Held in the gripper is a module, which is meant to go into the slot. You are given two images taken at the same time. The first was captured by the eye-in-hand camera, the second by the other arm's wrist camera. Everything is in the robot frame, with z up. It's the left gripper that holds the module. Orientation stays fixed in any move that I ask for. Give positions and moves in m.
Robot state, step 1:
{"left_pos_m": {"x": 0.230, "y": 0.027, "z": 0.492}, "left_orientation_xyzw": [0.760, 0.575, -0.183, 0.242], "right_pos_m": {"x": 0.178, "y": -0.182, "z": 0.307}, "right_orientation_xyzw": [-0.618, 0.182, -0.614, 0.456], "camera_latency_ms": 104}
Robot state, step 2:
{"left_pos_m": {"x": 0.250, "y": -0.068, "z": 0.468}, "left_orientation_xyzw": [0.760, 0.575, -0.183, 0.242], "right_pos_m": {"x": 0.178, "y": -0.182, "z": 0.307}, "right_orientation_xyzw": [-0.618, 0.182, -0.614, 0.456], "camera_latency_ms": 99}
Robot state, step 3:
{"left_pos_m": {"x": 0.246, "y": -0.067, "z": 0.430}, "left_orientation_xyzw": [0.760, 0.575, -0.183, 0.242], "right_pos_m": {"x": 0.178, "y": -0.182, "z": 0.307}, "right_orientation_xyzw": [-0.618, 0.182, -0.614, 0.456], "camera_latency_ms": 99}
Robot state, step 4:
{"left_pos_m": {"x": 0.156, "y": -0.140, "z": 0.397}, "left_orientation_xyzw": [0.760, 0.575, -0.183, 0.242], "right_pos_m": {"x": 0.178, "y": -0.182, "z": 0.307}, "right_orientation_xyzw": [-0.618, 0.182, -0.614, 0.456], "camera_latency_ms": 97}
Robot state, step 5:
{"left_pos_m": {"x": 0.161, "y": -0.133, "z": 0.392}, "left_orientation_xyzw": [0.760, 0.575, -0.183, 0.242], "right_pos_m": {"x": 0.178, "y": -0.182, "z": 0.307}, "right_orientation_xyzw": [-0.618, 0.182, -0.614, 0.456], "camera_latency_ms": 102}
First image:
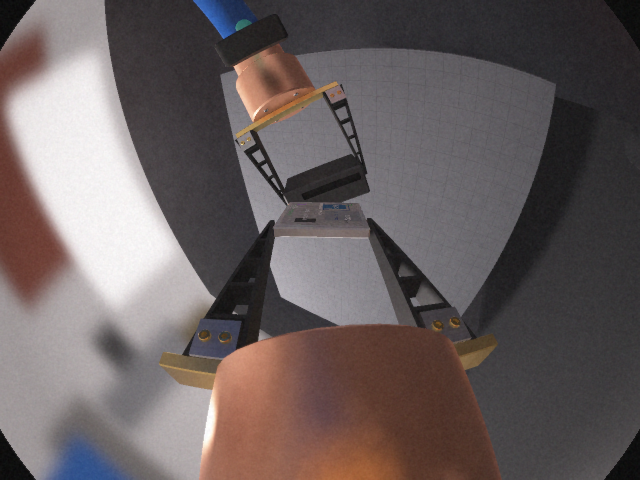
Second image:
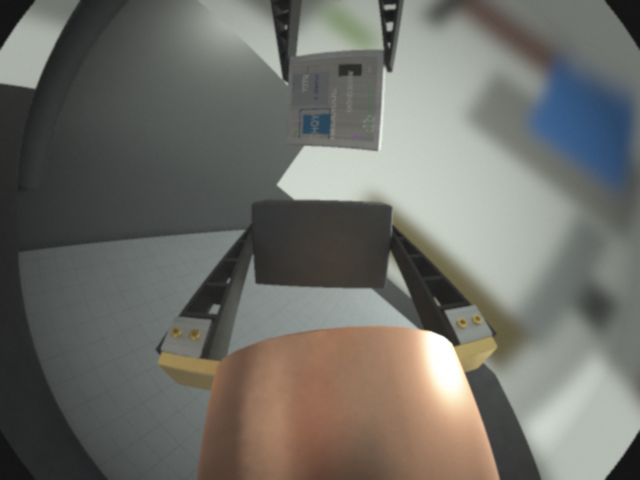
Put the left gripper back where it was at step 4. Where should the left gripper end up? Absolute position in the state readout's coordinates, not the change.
{"x": 0.156, "y": -0.140, "z": 0.397}
